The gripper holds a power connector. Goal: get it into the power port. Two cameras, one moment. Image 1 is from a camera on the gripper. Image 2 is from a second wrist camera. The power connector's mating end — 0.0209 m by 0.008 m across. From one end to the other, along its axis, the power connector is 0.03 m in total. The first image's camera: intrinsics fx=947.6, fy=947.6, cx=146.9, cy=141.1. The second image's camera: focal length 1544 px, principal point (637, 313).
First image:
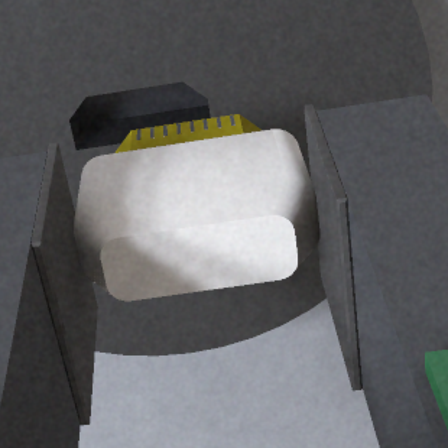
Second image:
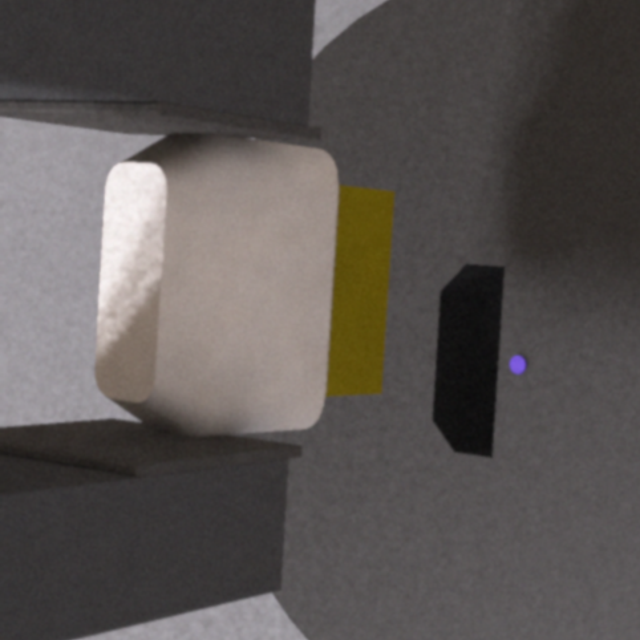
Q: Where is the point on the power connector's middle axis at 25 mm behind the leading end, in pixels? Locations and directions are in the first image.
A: (197, 238)
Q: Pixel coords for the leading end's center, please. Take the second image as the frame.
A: (360, 290)
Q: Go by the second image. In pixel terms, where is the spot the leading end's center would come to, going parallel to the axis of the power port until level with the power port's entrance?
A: (458, 293)
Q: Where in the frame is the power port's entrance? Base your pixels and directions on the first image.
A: (139, 115)
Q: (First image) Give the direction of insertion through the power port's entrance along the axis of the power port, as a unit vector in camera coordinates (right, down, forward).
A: [0.00, -0.44, 0.90]
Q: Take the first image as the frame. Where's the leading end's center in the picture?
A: (189, 148)
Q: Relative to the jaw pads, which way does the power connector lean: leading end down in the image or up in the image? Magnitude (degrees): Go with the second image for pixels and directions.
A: 0 degrees
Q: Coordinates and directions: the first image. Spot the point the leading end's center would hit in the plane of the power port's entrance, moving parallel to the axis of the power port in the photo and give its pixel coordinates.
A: (184, 97)
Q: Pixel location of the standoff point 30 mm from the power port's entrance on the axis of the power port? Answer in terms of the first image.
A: (137, 214)
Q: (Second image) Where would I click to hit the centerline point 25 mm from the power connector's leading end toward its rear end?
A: (171, 283)
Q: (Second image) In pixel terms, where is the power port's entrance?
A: (467, 359)
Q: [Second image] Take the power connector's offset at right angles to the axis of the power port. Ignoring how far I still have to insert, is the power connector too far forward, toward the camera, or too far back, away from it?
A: It's too far back.
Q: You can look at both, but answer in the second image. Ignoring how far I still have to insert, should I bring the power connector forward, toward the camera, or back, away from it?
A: I should bring it forward.
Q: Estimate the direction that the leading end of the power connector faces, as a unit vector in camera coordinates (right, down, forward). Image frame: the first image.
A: [0.00, -0.39, 0.92]
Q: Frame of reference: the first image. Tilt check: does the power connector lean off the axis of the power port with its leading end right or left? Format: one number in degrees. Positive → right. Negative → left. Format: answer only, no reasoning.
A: 0
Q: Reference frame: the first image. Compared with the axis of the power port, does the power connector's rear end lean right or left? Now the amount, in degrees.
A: 0 degrees
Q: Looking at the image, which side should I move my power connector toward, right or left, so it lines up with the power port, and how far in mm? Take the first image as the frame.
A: Left, 7 mm
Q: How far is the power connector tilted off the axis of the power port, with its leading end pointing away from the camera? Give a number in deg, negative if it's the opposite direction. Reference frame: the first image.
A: 3
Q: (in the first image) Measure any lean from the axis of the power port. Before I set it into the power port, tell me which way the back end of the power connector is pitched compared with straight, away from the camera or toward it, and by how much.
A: Toward the camera by 3°
